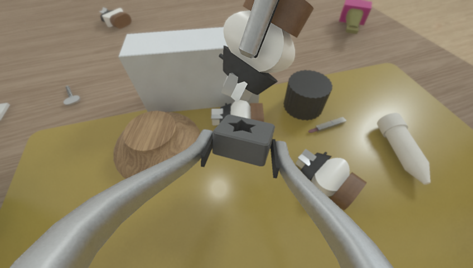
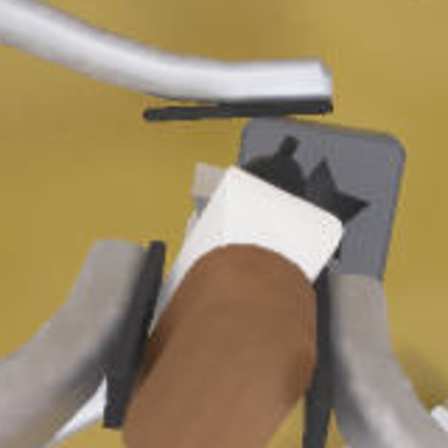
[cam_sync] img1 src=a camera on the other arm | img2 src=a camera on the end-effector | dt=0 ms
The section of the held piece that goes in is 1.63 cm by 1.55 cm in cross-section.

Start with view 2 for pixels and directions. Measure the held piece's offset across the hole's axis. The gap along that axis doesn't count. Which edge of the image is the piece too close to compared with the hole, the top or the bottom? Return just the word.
top

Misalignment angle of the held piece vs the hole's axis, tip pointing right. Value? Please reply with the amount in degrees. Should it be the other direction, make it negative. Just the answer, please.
-2

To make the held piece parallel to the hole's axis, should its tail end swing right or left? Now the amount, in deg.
Left, 2°

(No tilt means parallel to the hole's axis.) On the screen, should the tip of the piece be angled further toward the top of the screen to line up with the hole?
No

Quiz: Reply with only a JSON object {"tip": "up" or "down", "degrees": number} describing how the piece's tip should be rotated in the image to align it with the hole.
{"tip": "down", "degrees": 20}

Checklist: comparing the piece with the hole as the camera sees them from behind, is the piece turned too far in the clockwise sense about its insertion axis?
Yes

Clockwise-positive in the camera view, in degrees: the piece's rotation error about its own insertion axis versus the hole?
20°

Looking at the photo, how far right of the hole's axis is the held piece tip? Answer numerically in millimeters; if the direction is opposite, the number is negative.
-12

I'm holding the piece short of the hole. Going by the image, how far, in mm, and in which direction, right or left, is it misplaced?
12 mm, left
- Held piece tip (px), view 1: (233, 95)
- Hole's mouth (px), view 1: (242, 126)
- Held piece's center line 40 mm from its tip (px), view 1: (272, 16)
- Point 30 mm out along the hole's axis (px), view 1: (247, 79)
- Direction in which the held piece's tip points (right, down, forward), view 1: [-0.44, 0.76, 0.48]
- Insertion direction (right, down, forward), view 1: [-0.11, 0.85, 0.52]
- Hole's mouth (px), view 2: (315, 212)
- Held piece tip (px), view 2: (236, 197)
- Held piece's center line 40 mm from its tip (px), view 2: (221, 349)
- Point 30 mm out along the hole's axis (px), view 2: (312, 241)
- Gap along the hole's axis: 24 mm
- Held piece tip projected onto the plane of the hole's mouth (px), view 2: (248, 179)
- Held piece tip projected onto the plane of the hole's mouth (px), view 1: (229, 133)
